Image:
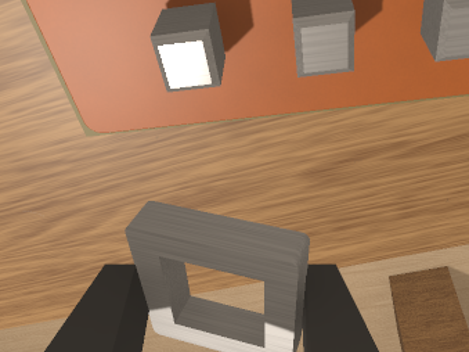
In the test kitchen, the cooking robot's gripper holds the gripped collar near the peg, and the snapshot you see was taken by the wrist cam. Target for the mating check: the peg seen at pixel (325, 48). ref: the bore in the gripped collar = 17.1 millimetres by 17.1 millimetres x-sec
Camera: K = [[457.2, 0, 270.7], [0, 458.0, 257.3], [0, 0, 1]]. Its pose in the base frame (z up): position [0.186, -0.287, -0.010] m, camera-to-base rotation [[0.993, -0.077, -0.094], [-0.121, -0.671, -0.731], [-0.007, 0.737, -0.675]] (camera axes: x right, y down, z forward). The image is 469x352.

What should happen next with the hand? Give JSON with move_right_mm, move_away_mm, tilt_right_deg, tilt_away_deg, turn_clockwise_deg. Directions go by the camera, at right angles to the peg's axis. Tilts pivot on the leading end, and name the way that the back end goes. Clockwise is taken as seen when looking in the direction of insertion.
{"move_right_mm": 21.6, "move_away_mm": -6.0, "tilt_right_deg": 17, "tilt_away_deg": 4, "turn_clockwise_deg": -7}
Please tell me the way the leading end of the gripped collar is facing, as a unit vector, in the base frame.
[0.28, -0.08, -0.96]
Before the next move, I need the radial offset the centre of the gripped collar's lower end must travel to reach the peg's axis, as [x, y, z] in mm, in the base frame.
[22.0, 4.5, 0.0]
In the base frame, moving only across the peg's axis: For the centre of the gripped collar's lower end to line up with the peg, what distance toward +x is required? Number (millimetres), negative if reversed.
22.0
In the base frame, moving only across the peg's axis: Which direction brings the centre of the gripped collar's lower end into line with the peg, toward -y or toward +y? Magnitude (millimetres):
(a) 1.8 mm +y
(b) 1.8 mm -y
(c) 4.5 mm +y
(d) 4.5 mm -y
c
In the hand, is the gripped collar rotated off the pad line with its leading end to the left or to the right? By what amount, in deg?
17 degrees right
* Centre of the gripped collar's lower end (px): [230, 275]
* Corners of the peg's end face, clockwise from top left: [300, 28], [347, 22], [347, 68], [304, 73]
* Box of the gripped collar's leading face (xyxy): [145, 198, 311, 340]
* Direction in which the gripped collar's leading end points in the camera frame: [0.30, -0.67, 0.68]
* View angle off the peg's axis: 24 degrees
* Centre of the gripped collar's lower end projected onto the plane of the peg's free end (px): [247, 74]
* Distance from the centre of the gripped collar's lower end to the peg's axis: 22.4 mm
